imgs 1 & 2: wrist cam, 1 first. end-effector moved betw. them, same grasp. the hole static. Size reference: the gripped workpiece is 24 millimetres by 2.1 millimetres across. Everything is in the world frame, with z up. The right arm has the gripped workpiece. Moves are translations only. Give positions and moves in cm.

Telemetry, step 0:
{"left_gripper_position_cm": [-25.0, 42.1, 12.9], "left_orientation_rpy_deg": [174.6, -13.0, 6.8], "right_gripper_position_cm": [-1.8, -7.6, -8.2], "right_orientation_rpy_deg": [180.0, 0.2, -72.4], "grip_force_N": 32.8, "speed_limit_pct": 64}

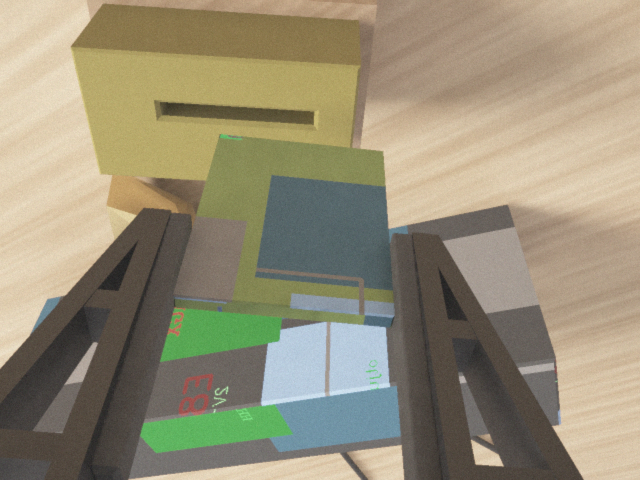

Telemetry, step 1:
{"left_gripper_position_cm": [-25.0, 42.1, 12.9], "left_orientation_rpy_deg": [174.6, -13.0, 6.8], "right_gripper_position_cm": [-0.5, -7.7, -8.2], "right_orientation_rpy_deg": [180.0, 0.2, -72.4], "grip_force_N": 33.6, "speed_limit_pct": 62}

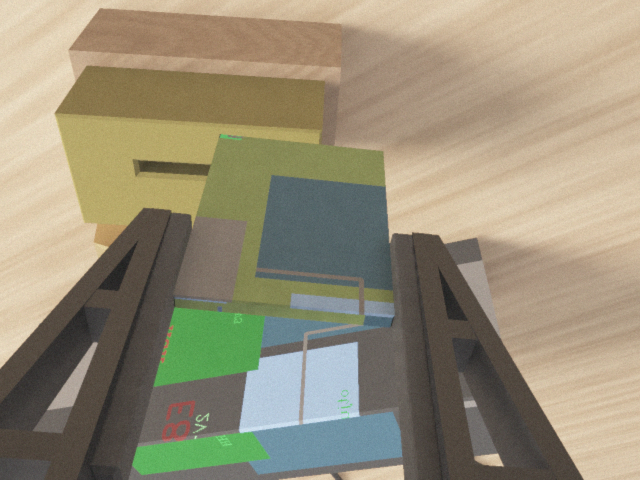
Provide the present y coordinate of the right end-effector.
-7.7 cm
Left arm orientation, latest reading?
[174.6, -13.0, 6.8]
